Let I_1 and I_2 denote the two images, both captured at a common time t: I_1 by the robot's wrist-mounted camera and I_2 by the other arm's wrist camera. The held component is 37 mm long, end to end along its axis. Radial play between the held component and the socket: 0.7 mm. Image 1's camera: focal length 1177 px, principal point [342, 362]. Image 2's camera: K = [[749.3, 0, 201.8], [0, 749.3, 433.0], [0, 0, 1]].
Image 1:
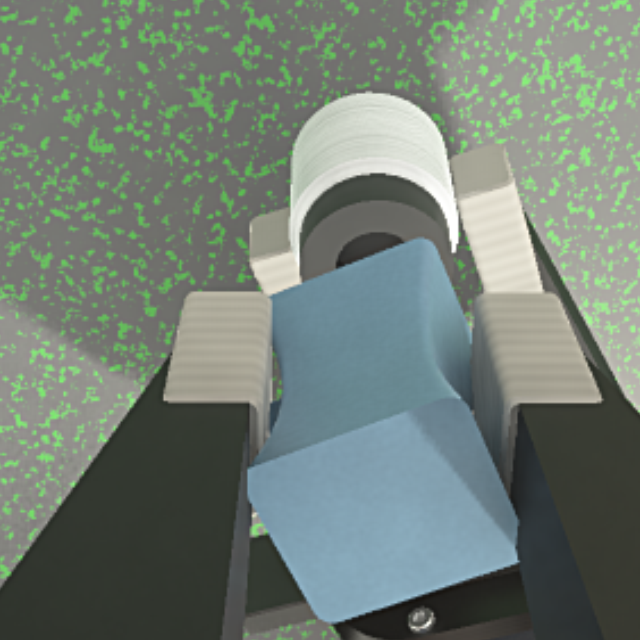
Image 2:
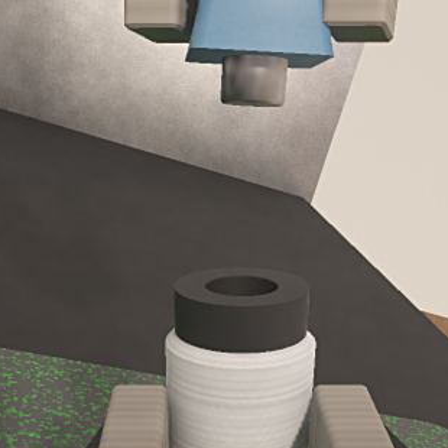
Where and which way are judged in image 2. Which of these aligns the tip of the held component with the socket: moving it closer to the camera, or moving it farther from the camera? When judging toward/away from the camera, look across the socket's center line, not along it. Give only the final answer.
closer
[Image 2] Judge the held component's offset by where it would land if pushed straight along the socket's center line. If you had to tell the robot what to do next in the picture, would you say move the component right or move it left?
I'd say move it left.
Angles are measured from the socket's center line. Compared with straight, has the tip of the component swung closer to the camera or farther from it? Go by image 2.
closer
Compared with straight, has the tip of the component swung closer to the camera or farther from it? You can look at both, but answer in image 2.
closer
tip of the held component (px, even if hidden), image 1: [370, 313]
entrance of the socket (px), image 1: [376, 268]
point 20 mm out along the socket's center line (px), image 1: [383, 357]
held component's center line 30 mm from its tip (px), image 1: [383, 466]
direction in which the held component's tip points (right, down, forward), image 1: [-0.02, -0.51, 0.86]
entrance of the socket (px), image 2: [241, 285]
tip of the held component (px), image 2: [252, 104]
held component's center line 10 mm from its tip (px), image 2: [256, 31]
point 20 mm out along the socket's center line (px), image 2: [244, 150]
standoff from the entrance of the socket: 25.4 mm
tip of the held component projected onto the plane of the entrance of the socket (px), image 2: [247, 267]
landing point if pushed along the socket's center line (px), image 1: [363, 200]
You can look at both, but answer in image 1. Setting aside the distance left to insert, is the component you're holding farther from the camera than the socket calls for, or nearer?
Nearer
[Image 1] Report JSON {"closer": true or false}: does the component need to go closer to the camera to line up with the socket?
{"closer": false}
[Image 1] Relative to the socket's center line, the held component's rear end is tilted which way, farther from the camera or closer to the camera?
closer
